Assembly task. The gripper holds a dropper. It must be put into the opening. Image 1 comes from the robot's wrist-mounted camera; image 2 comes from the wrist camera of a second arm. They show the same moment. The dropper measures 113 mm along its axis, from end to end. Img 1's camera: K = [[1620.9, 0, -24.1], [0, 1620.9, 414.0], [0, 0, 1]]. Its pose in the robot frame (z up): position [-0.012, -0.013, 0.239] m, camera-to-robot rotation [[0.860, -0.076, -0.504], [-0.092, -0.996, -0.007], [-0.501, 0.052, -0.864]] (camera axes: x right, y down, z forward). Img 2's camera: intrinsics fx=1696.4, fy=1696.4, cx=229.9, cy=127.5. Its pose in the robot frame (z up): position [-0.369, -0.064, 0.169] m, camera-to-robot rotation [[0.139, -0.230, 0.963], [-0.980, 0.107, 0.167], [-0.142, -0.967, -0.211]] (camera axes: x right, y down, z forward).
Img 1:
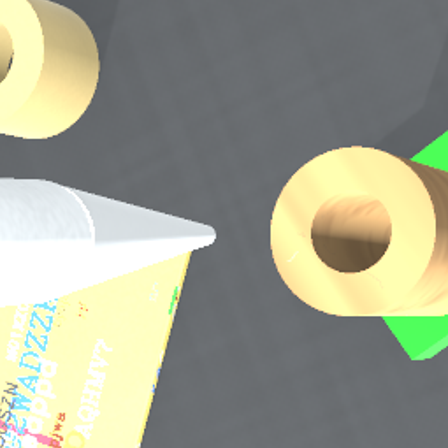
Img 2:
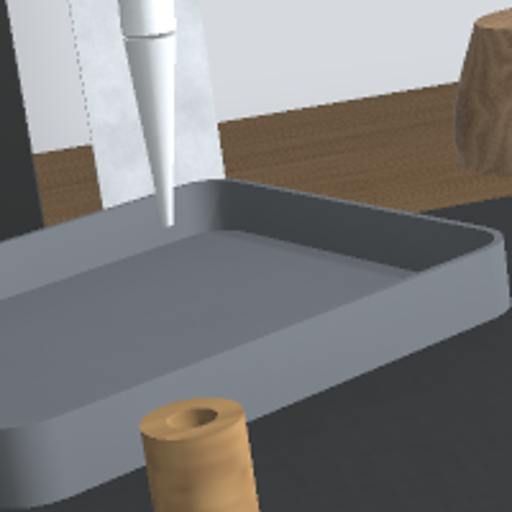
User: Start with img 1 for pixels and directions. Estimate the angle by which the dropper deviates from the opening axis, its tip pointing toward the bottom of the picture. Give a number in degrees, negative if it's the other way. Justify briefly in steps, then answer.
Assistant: Tip at (206, 235)
30 mm back along its center line: (73, 239)
If it were straight, that would be at (71, 219)
The difference has a component of 20.0 px toward the bottom of the picture
At about 12.0 px/mm, that's 20.0 / 12.0 = 1.7 mm
Its back end leans asin(1.7 / 30) = 3° that way, so its tip points toward the top of the picture
So: -3

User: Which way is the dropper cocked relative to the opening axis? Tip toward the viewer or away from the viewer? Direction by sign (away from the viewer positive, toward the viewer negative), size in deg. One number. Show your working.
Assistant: If it were straight, the dropper would be seen about 22° from end-on
It's seen about 22° from end-on
Its back end leans 22 - 22 = 0°
So: 0

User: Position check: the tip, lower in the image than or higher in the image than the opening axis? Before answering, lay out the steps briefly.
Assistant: Tip at (206, 235), opening at (350, 231)
Gap along the axis ≈ 39.4 mm
Pushed straight in, it lands at (330, 249)
Its miss has a component of 19.9 px toward the bottom of the picture
Scale that way ≈ 8.38 px/mm
Offset = 19.9 / 8.38 = 2.4 mm
So: Lower

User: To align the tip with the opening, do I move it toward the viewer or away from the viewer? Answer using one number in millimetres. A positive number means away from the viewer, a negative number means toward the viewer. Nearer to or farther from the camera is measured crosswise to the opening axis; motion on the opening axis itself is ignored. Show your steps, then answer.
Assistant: Img 1: tip at (206, 235), opening at (350, 231)
Img 2: tip at (167, 224), opening at (191, 418)
Let g be the gap along the axis, d the offset away from img 1's camera, and s the offset downward in img 1
s ≈ 2.4 mm
In img 1 it looks 13.8 mm out along the axis: 0.3 g + 0.95 d - 0.02 s = 13.8
In img 2 it looks 35.5 mm out along the axis: 0.93 g - 0.33 d - 0.17 s = 35.5
Solving: g = 39.4 mm, d = 2.1 mm
So: -2.1
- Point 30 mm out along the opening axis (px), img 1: (263, 218)
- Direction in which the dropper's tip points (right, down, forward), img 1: [0.50, -0.11, 0.86]
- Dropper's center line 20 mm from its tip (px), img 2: (157, 119)
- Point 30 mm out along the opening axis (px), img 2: (168, 269)
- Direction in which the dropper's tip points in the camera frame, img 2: [0.09, 0.97, 0.22]
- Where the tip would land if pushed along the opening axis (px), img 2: (198, 423)
